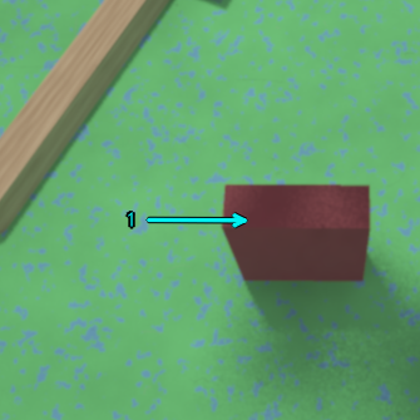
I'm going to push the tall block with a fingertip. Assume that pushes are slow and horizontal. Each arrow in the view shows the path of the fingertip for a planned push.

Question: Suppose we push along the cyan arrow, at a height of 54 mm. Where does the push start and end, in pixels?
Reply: From [148, 219] to [244, 220]

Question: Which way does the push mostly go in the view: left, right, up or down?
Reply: right

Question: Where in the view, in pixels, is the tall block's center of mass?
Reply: [300, 237]

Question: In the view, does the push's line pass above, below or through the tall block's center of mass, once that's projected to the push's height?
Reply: Through it

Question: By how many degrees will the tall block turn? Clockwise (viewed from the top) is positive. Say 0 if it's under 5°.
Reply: 0
